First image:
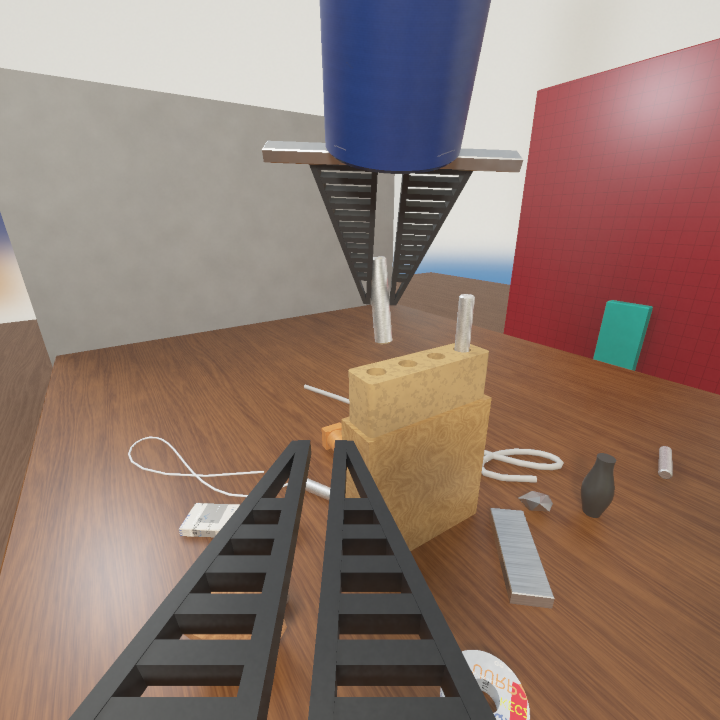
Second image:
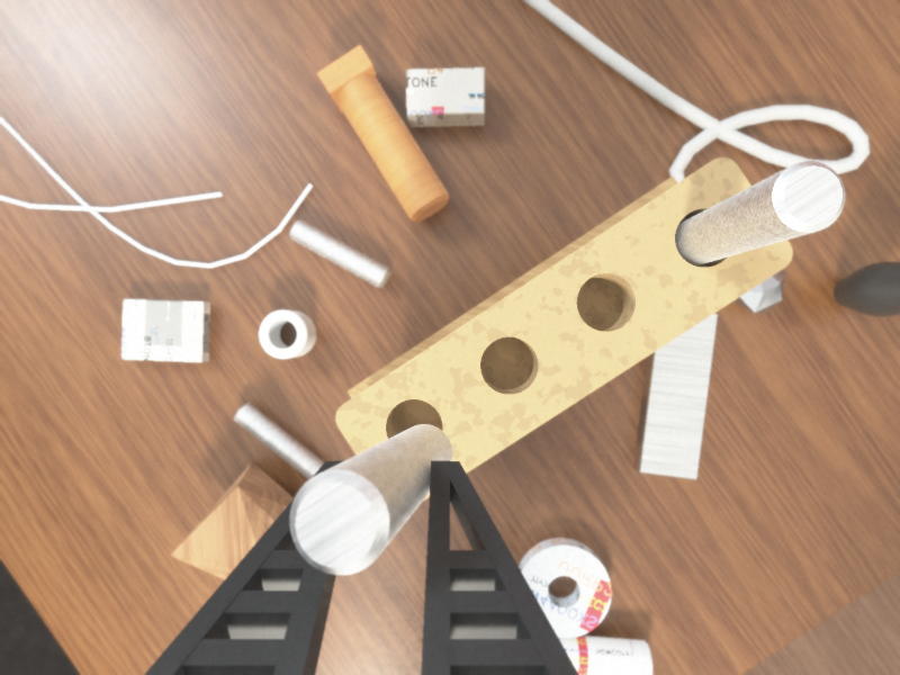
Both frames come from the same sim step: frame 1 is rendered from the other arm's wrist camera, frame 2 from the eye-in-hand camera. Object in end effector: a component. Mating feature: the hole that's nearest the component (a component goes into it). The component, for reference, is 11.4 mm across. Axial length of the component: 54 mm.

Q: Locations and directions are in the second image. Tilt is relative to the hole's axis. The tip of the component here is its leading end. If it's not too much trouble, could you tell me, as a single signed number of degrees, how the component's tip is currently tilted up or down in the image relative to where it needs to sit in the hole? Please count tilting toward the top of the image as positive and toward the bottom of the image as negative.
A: -4°

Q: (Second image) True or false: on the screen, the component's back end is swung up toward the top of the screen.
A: True

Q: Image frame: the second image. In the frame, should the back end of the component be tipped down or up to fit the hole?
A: down

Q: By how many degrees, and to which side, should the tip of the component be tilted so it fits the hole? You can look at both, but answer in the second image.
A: 5° to the left

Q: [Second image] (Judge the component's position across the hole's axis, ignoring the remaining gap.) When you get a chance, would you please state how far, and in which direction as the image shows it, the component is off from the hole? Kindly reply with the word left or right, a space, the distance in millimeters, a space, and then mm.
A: right 4.6 mm

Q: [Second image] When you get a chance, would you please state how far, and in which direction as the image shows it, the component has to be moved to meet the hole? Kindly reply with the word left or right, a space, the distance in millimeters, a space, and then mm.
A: left 4.6 mm

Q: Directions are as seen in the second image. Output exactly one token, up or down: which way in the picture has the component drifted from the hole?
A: down

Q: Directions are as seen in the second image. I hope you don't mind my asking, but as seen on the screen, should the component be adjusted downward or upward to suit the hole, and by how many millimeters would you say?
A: Upward, 1.1 mm

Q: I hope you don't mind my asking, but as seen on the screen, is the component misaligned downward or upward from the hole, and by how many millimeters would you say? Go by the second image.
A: Downward, 1.1 mm
